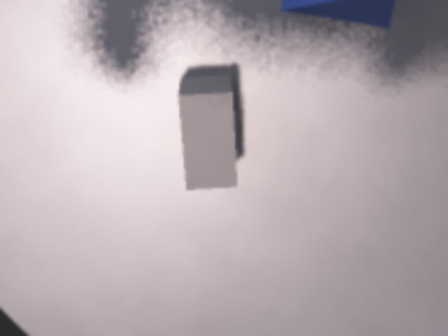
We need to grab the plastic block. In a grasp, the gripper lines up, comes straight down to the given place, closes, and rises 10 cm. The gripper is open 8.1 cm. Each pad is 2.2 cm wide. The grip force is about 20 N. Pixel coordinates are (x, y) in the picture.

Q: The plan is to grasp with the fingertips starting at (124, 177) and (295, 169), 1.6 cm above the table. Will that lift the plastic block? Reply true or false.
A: true
